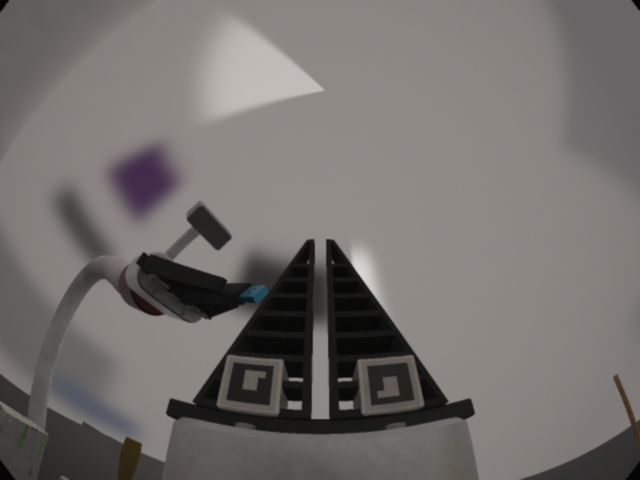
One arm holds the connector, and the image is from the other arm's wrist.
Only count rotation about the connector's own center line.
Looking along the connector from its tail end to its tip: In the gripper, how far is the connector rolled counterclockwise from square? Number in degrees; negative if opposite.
27.2
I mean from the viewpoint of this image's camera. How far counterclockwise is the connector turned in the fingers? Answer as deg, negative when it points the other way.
-27.2
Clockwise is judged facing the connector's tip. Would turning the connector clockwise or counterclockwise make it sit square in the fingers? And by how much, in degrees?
27.2° counterclockwise
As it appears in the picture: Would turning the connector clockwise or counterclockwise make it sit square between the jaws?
Counterclockwise
